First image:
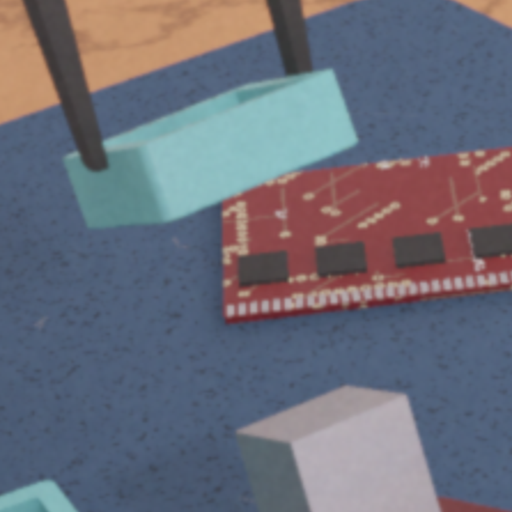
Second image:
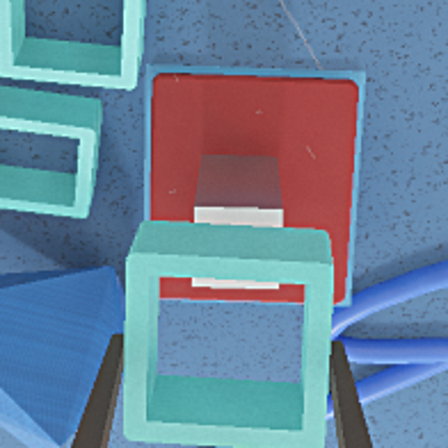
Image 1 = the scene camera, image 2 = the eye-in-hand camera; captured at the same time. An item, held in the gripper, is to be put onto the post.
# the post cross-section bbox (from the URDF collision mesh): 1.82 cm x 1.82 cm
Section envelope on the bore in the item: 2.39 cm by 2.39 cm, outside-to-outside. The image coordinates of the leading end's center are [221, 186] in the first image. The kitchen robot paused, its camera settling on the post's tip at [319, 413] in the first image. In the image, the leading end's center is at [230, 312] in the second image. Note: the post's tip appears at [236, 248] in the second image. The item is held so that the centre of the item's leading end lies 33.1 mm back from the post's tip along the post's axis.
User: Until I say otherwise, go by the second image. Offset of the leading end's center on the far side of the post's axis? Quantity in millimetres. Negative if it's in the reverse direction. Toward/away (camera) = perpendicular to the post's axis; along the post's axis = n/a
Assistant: -8.3
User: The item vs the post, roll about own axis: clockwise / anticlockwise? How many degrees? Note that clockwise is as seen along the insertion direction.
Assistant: 0.0°
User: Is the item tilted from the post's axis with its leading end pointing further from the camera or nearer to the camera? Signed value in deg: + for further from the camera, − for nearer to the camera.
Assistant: +2.7
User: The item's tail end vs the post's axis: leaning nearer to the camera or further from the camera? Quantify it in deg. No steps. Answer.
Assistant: 2.7° nearer
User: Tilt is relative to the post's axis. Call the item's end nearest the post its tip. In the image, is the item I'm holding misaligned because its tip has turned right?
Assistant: Yes
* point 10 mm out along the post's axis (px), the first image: [299, 344]
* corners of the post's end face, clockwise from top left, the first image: [234, 431], [346, 385], [405, 394], [291, 442]
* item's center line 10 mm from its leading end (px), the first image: [197, 119]
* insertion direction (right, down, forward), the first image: [0.28, 0.96, 0.09]
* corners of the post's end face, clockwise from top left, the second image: [194, 206], [282, 209], [278, 289], [192, 286]
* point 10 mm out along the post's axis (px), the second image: [236, 276]
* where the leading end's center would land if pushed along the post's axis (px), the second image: [234, 211]
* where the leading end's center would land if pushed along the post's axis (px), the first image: [288, 411]
